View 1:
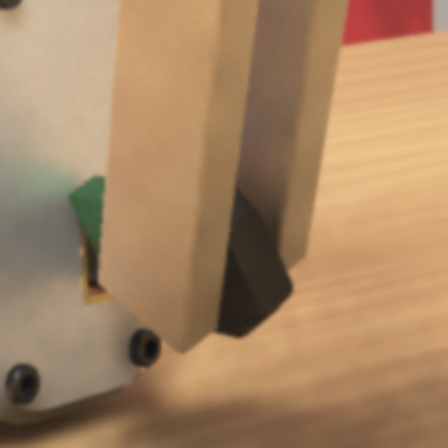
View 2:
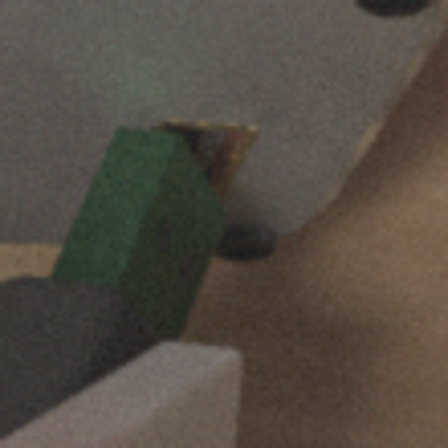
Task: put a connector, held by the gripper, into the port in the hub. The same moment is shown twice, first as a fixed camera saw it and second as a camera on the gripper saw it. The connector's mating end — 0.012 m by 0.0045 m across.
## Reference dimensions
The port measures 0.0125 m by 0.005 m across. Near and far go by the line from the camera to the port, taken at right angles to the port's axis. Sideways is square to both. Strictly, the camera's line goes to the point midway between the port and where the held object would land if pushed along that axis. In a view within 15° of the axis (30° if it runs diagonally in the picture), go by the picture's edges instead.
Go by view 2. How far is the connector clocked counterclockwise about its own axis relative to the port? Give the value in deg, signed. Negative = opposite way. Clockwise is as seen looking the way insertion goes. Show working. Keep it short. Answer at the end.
Across its tip, its midline runs from [143, 167] to [207, 174]
Matched to the port, that would run from [142, 160] to [208, 181]
So it's rolled about 27° counterclockwise
Answer: 27
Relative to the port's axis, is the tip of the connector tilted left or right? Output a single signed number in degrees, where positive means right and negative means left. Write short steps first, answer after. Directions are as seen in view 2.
Tip at [175, 171]
10 mm back along its center line: [117, 307]
If it were straight, that would be at [161, 314]
The difference has a component of 44.3 px left
At about 16.68 px/mm, that's 44.3 / 16.68 = 2.7 mm
Its rear end leans asin(2.7 / 10) = 16° that way, so its tip points right
Answer: 16
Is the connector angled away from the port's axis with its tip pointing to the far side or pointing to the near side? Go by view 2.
Far side
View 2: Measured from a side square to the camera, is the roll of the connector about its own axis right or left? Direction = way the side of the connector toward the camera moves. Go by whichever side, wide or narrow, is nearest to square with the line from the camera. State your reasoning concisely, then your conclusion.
Across its tip, its midline runs from [143, 167] to [207, 174]
Square to the camera, that would run from [142, 161] to [208, 181]
So it's rolled about 26° left
Answer: Left
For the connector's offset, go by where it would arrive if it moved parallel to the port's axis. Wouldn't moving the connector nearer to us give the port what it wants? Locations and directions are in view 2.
No
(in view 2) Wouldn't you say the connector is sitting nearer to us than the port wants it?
Yes
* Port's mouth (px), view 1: [100, 239]
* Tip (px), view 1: [102, 228]
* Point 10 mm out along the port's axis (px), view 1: [169, 246]
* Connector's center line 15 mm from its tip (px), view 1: [180, 244]
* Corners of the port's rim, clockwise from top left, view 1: [83, 188], [112, 182], [116, 289], [87, 297]
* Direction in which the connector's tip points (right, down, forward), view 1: [-0.68, -0.07, 0.73]
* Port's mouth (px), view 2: [190, 163]
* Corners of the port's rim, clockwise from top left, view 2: [167, 125], [245, 131], [210, 197], [136, 193]
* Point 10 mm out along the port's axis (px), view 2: [176, 303]
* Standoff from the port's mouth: 1.3 mm
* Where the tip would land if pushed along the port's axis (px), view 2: [177, 153]
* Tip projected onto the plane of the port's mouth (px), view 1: [93, 227]
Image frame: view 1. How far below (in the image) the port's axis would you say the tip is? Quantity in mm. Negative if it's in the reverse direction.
-1.3
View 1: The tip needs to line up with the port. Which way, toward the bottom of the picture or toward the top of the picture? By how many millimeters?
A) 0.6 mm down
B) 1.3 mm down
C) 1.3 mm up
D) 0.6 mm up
B
